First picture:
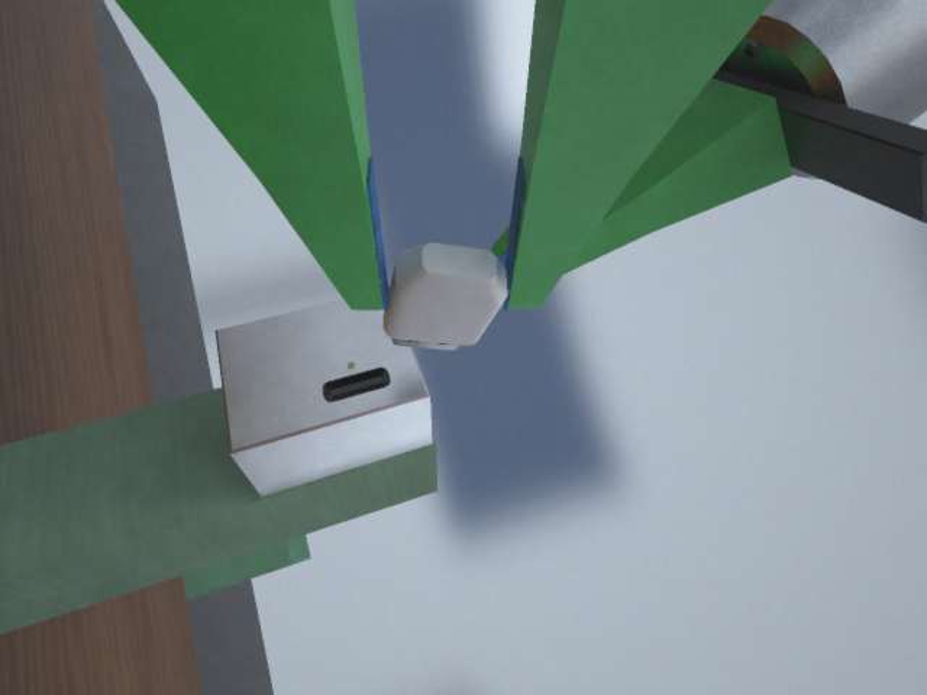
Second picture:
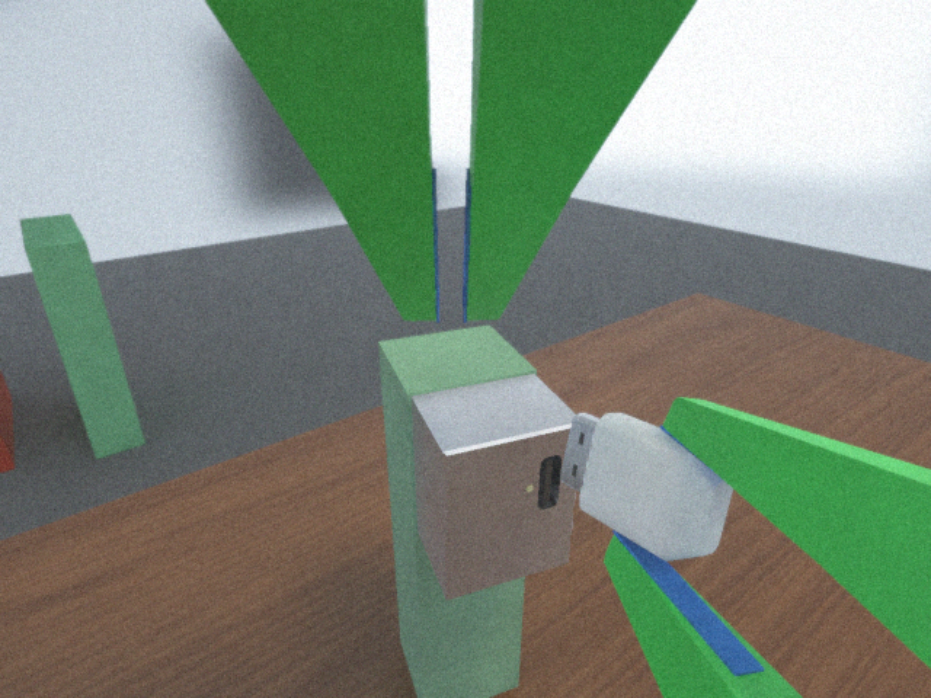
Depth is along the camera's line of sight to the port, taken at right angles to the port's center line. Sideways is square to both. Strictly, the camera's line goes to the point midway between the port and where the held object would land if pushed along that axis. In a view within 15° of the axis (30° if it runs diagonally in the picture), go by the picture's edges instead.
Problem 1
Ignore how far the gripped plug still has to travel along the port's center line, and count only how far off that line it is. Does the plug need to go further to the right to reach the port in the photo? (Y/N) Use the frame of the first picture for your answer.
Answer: N

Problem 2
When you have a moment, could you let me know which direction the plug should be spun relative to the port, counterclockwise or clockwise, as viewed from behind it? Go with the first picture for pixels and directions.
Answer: Counterclockwise

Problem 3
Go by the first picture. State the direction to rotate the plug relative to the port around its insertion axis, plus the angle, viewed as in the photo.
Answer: counterclockwise, 17°

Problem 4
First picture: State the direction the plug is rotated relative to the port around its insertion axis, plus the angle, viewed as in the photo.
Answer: clockwise, 17°

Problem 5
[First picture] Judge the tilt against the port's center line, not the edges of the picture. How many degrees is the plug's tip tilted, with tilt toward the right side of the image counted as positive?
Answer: -10°

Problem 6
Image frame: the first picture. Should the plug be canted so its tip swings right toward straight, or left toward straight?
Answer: Right

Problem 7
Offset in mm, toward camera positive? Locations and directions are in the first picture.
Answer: -4 mm

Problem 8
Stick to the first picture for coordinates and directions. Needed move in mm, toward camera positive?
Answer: 4 mm

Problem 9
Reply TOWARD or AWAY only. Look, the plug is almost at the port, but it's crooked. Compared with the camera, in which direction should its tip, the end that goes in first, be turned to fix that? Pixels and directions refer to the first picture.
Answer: TOWARD
